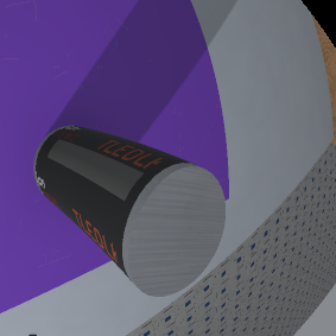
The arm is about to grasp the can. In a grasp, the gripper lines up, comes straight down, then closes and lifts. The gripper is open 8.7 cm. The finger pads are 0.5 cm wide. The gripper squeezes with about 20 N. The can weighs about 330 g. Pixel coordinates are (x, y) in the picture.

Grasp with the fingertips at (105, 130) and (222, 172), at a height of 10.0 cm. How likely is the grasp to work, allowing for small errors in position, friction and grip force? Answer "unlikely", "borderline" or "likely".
unlikely
